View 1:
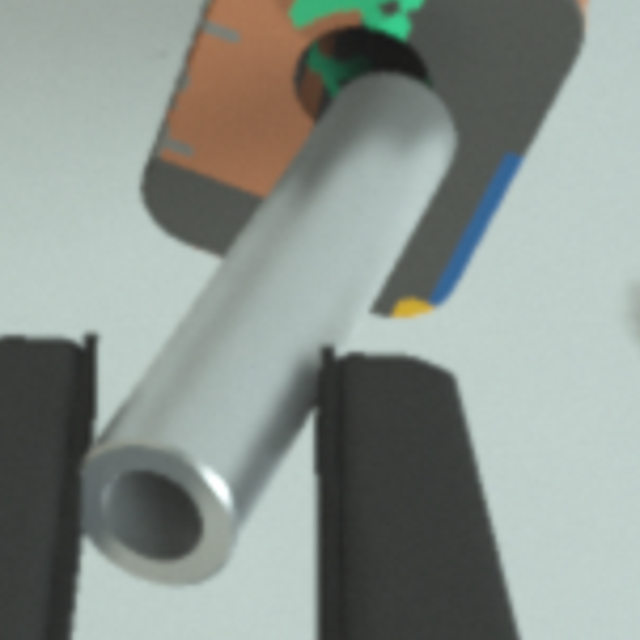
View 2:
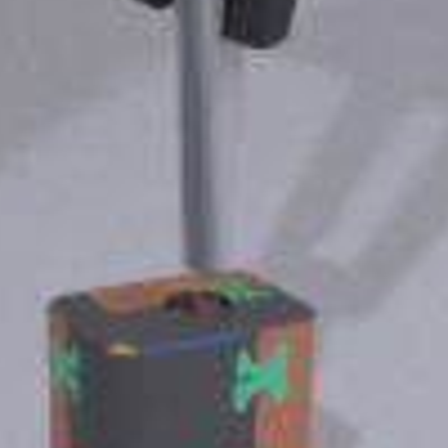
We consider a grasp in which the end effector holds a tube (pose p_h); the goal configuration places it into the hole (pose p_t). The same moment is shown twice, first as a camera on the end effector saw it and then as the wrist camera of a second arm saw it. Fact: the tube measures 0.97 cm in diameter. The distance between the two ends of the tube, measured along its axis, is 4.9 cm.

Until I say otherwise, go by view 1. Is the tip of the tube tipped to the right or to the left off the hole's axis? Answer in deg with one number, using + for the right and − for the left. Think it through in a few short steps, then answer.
Tip at (391, 133)
30 mm back along its center line: (262, 339)
If it were straight, that would be at (337, 403)
The difference has a component of 86.3 px to the left
At about 16.13 px/mm, that's 86.3 / 16.13 = 5.4 mm
Its rear end leans asin(5.4 / 30) = 10° that way, so its tip points to the right
So: 10
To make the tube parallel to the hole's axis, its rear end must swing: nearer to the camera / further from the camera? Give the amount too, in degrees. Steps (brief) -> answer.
Tip at (391, 133)
30 mm back along its center line: (262, 339)
If it were straight, that would be at (337, 403)
The difference has a component of 38.8 px nearer to the camera
At about 12.12 px/mm, that's 38.8 / 12.12 = 3.2 mm
Its rear end leans asin(3.2 / 30) = 6° that way, so its tip points further from the camera
So: Further, 6°
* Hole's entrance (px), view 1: (362, 85)
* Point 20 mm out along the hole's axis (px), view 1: (326, 243)
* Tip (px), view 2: (214, 267)
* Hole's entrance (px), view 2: (198, 303)
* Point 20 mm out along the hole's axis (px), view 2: (200, 172)
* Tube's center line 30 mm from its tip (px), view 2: (209, 58)
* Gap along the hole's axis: 6.3 mm
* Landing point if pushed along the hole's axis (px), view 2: (213, 307)
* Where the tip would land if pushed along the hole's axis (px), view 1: (400, 87)
